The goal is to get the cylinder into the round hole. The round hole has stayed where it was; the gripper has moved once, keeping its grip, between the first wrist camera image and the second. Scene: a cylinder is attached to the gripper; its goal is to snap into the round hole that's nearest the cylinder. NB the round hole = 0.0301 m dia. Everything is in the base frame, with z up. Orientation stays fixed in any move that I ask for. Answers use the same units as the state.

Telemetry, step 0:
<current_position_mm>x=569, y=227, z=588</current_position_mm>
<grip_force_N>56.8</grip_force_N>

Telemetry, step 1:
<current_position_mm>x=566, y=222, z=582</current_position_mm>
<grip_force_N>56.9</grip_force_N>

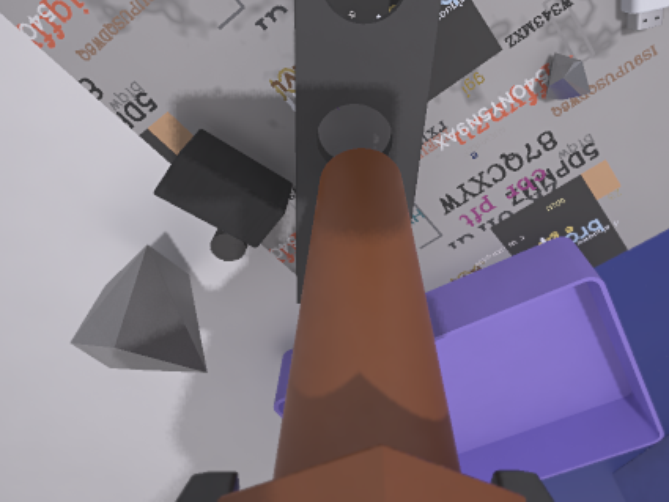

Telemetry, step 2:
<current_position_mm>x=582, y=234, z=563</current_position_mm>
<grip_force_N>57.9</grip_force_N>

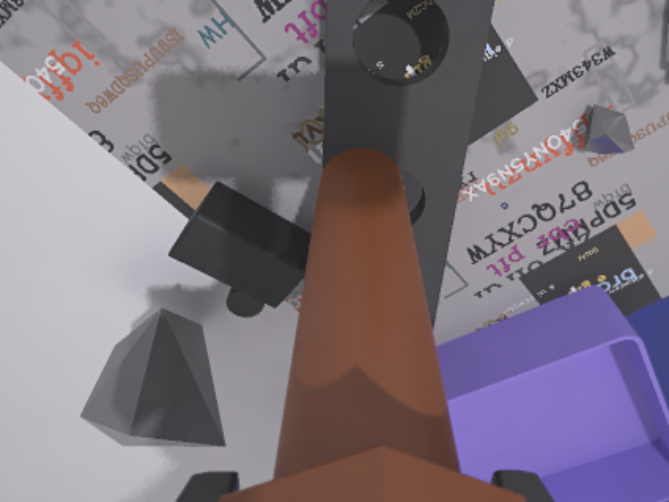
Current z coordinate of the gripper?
563 mm
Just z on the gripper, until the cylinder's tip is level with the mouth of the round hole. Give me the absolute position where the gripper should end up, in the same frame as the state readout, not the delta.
x=582, y=234, z=563
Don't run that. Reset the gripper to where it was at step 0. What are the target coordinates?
x=569, y=227, z=588
